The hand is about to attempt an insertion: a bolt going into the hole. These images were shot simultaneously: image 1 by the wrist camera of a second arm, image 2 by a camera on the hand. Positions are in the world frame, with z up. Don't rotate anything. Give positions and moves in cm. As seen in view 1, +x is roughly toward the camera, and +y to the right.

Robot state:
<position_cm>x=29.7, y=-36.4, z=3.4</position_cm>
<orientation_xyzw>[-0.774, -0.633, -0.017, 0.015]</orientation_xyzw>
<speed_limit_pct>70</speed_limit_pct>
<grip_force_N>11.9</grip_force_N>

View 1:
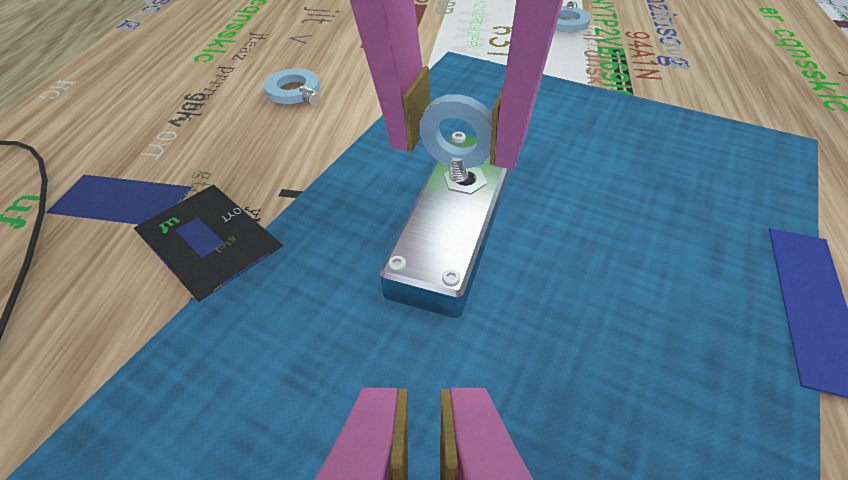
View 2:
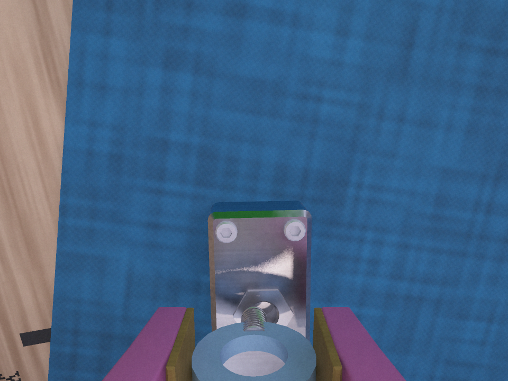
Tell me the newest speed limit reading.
70%
